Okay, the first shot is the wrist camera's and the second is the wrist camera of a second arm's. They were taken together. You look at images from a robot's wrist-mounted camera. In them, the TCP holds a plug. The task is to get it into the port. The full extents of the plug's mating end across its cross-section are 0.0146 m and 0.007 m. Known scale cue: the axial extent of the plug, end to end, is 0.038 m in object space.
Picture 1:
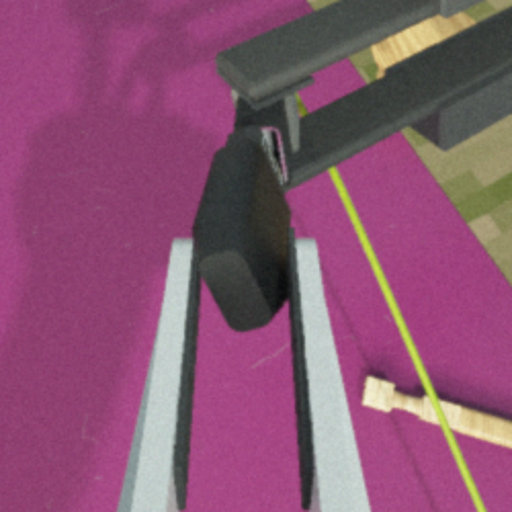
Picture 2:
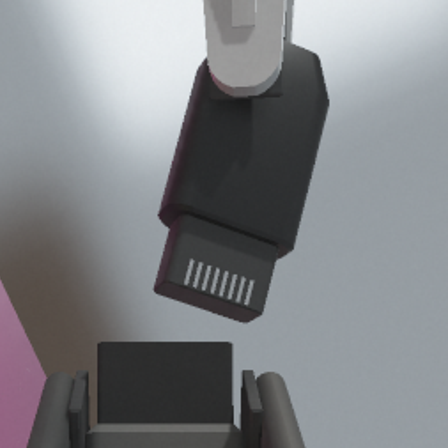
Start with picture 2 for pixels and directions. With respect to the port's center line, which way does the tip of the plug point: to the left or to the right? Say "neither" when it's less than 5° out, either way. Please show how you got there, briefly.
Tip at [207, 303]
30 mm back along its center line: [258, 103]
If it were straight, that would be at [205, 98]
The difference has a component of 53.0 px to the right
At about 7.11 px/mm, that's 53.0 / 7.11 = 7.5 mm
Its back end leans asin(7.5 / 30) = 14° that way, so its tip points to the left
Final answer: Left

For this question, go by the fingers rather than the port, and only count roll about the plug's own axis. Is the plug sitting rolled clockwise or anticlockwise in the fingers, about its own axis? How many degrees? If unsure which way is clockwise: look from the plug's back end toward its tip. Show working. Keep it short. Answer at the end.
Across its tip, its midline runs from [157, 286] to [255, 320]
Square in the fingers, that would run from [155, 293] to [259, 314]
So it's rolled about 24° anticlockwise
Final answer: 24° anticlockwise

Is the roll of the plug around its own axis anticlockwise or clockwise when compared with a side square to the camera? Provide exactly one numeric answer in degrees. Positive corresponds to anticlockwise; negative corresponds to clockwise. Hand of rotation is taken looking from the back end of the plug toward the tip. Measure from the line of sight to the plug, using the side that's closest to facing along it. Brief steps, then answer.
Across its tip, its midline runs from [157, 286] to [255, 320]
Square to the camera, that would run from [155, 290] to [258, 316]
So it's rolled about 14° anticlockwise
Final answer: 14

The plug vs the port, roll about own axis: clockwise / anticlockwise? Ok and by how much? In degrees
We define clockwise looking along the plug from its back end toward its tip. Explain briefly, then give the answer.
Across its tip, its midline runs from [157, 286] to [255, 320]
Matched to the port, that would run from [155, 290] to [259, 316]
So it's rolled about 16° anticlockwise
Final answer: 16° anticlockwise
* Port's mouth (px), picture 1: [263, 157]
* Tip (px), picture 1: [256, 159]
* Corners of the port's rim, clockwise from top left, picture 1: [240, 131], [276, 128], [285, 182], [251, 184]
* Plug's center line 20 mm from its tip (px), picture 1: [247, 217]
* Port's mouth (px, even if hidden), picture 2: [165, 352]
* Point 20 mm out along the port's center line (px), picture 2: [164, 211]
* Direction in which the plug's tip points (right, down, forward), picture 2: [-0.25, 0.96, -0.14]
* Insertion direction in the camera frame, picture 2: [0.00, 0.99, -0.16]
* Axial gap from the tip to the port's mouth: 6.8 mm
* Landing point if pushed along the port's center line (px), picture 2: [207, 352]
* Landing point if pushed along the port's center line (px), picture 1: [258, 136]
